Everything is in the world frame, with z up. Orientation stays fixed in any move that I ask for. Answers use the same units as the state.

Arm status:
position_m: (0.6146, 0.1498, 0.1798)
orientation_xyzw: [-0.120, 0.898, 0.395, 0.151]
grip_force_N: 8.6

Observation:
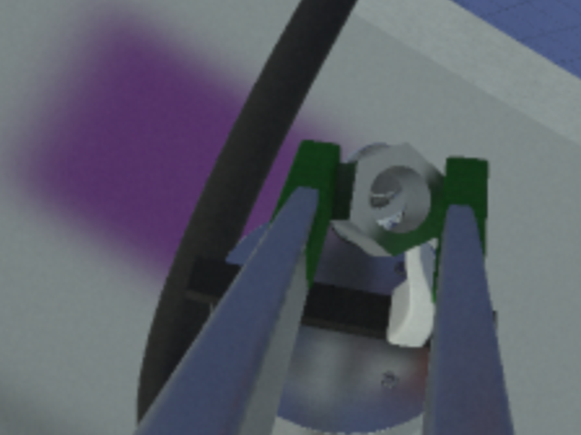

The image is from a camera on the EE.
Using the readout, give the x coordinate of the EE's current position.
0.6146
